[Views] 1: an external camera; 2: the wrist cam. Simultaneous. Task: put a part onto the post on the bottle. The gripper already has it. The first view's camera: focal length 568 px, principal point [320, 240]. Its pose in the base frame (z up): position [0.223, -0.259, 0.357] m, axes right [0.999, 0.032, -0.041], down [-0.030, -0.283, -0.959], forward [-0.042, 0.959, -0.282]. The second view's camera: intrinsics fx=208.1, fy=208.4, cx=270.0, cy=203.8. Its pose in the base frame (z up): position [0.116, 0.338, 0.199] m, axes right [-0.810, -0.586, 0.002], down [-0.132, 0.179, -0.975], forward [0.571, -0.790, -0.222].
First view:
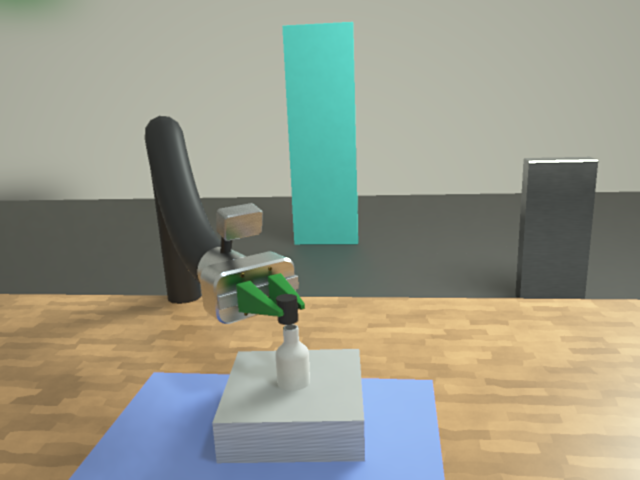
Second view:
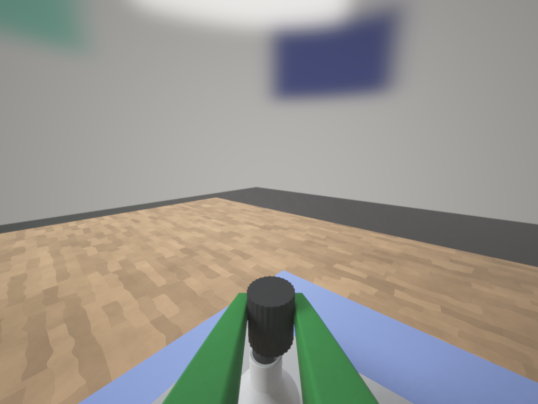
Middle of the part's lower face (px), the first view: [288, 320]
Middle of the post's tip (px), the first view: [290, 327]
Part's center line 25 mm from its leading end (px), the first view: [286, 297]
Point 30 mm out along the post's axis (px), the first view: [288, 300]
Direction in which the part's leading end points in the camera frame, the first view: [0.05, 0.96, 0.26]
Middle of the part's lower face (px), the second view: [270, 336]
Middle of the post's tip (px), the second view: [265, 351]
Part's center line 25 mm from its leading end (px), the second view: [270, 290]
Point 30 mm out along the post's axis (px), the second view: [265, 296]
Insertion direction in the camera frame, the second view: [0.00, 0.97, 0.22]
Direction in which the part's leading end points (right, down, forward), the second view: [0.00, 0.97, 0.24]
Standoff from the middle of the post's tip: 8.1 mm
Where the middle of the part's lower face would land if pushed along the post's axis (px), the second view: [270, 350]
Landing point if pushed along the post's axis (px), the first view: [288, 328]
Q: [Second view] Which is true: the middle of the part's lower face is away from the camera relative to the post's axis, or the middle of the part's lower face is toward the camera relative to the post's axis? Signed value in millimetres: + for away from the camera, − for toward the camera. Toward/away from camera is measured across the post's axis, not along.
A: 0.4
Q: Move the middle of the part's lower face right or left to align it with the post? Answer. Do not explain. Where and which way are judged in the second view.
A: Left
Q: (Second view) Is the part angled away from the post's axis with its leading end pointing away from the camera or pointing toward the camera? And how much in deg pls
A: Away, 1°
